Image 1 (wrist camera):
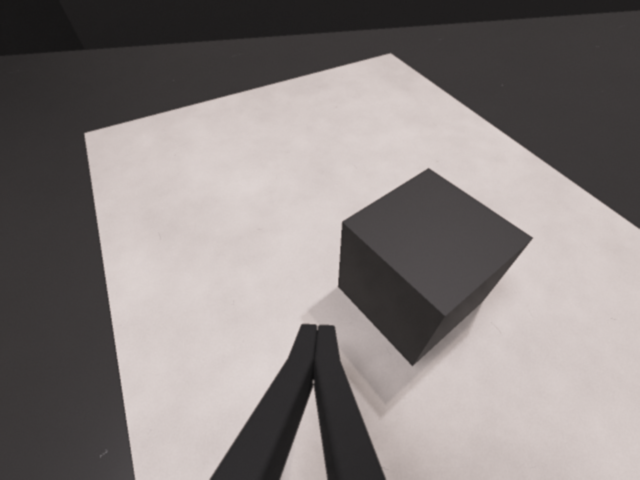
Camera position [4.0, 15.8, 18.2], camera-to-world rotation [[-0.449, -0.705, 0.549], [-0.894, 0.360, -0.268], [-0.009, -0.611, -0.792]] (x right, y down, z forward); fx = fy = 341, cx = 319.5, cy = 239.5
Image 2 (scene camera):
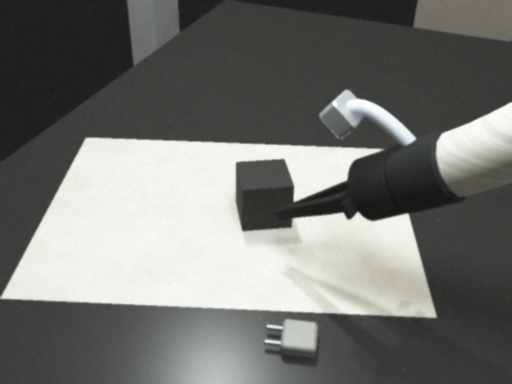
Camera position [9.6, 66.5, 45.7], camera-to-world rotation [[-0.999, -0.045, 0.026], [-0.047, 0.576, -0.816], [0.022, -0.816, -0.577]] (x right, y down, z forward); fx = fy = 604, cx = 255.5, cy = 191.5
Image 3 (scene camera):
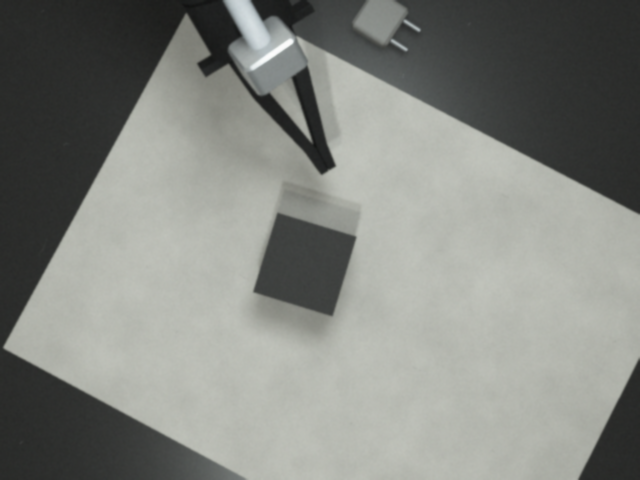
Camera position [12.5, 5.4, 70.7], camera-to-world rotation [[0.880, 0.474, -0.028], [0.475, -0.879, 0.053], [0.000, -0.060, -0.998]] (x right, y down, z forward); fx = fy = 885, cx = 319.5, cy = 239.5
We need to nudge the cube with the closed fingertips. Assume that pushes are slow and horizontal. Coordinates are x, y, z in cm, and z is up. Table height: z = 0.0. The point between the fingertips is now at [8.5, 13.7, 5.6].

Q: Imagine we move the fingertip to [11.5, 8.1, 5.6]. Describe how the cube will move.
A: It slides, and turns clockwise by about 20° (seen from above).

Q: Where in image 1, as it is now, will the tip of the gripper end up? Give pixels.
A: [395, 231]
